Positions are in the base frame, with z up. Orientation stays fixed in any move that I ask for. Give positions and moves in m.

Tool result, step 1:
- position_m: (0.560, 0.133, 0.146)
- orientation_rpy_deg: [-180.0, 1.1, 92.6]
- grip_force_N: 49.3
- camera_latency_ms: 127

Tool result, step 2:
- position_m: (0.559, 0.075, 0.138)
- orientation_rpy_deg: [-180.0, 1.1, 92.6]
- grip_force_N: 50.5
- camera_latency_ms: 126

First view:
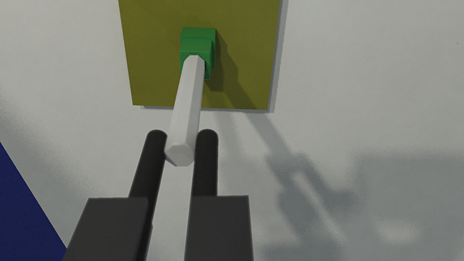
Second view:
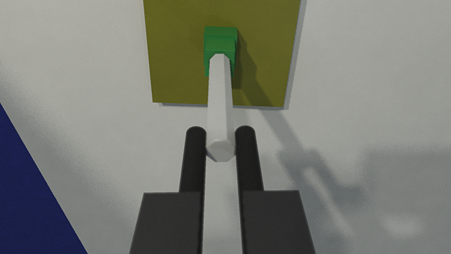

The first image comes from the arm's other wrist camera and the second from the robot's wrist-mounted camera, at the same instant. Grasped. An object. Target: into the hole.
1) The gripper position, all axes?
(0.559, 0.075, 0.138)
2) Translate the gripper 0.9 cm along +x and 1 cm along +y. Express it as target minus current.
(0.009, 0.010, 0.000)
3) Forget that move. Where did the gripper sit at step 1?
(0.560, 0.133, 0.146)
